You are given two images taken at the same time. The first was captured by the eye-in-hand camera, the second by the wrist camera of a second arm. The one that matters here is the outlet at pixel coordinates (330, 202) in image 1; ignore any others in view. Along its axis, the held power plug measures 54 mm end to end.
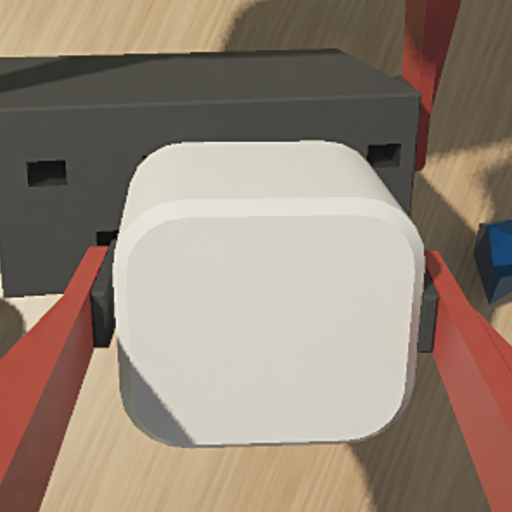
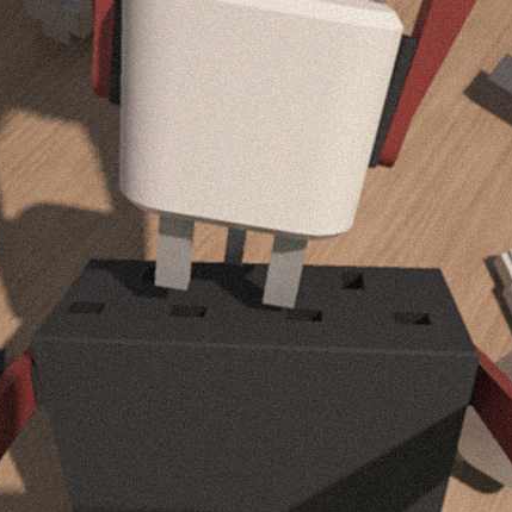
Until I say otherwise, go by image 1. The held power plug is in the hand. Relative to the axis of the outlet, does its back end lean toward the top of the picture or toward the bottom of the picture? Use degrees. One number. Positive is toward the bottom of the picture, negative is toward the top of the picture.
-1.3
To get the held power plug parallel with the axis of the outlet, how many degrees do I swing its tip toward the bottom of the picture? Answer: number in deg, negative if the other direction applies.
-1.3
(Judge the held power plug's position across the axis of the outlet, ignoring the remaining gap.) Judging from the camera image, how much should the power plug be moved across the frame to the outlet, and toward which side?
18.9 mm toward the right
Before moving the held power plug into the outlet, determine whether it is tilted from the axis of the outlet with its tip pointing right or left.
right
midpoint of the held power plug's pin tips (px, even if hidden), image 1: (247, 215)
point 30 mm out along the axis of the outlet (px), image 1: (381, 256)
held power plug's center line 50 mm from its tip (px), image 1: (268, 323)
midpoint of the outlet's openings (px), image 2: (147, 289)
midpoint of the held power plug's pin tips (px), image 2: (230, 273)
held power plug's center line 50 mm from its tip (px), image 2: (266, 12)
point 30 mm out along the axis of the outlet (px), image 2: (131, 152)
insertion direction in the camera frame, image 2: [0.01, 0.84, 0.55]
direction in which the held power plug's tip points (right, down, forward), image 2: [-0.14, 0.81, 0.57]
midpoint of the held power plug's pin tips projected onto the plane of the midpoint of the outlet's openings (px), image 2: (230, 291)
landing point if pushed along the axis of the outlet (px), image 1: (242, 207)
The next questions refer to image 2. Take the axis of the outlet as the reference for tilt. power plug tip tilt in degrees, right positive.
-8.3
